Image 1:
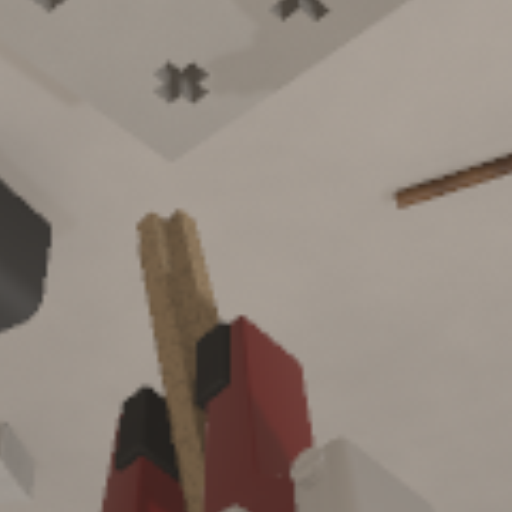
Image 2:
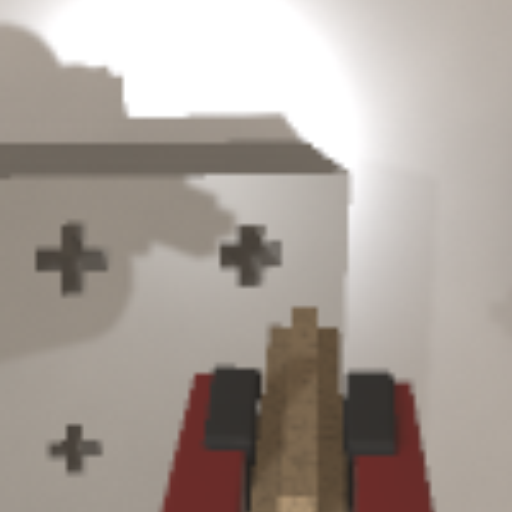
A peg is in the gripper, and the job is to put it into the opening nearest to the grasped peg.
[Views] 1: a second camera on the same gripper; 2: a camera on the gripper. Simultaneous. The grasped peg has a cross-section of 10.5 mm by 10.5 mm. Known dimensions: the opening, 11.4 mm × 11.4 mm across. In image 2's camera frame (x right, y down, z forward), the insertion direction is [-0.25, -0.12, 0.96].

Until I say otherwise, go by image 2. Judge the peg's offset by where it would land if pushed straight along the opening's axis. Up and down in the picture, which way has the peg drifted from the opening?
Down

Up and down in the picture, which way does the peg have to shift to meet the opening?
Up

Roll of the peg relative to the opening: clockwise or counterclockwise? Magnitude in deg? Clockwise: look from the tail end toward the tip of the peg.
0 degrees

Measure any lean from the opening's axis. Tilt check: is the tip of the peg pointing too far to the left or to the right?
right
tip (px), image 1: [165, 231]
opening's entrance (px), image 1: [181, 83]
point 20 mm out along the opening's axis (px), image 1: [177, 153]
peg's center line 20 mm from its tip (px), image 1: [181, 306]
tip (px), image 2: [303, 338]
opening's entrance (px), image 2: [251, 255]
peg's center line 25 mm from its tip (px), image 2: [302, 396]
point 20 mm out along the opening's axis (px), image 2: [276, 285]
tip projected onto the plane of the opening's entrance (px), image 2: [247, 267]
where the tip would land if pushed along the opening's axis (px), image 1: [175, 75]

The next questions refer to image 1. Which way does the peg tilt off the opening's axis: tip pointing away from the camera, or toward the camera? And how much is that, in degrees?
away, 11 degrees

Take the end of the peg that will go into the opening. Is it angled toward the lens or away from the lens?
Away from the lens
